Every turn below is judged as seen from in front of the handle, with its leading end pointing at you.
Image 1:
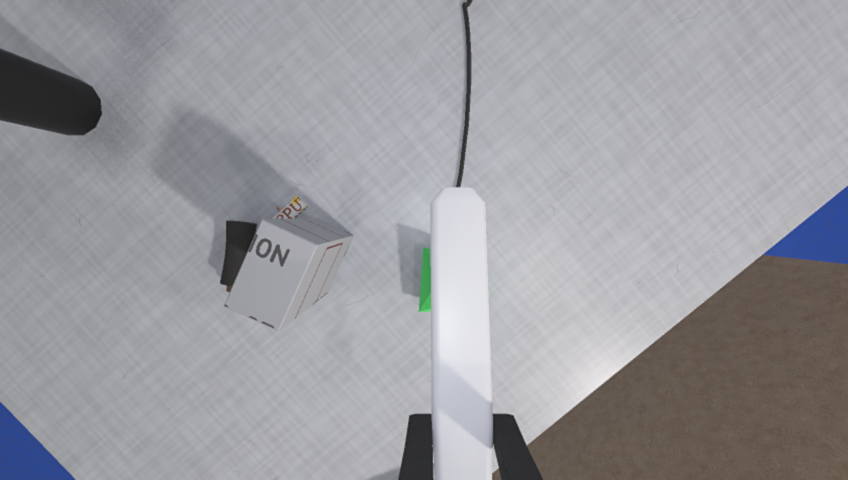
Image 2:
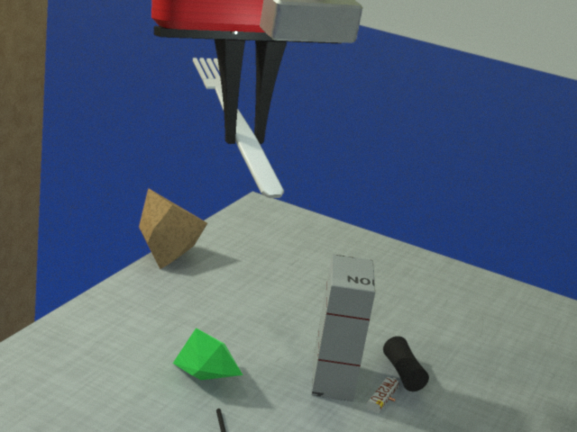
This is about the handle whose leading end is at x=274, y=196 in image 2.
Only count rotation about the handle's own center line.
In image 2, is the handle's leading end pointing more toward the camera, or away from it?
toward
